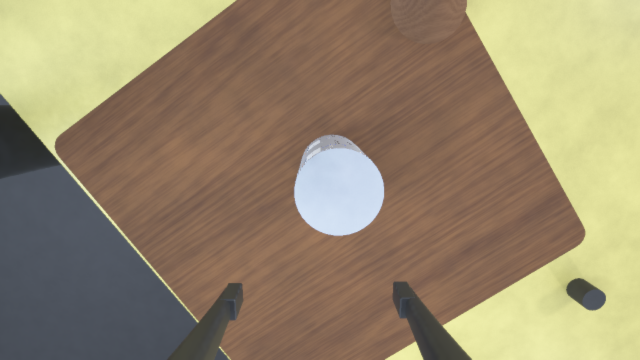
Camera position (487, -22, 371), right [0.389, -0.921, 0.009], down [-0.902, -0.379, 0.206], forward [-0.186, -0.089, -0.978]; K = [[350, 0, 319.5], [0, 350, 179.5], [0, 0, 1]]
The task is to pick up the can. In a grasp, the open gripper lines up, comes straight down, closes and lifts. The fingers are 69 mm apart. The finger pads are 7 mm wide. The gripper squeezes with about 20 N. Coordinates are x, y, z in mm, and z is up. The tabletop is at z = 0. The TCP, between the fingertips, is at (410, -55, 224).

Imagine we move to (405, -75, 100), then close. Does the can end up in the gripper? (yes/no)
no

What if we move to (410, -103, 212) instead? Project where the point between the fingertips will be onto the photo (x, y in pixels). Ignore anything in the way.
(404, 312)

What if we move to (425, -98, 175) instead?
(392, 253)
